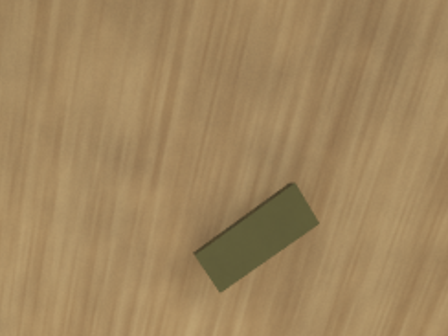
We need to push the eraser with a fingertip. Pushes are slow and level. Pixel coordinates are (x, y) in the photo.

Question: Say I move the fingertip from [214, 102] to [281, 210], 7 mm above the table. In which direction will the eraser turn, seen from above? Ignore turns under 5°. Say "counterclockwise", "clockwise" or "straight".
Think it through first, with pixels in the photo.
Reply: In the photo, it goes mostly down.
The center of mass is at [254, 238].
The push's line passes right of the center of mass.
Pushing down, right of the center of mass, turns it clockwise.
Answer: clockwise
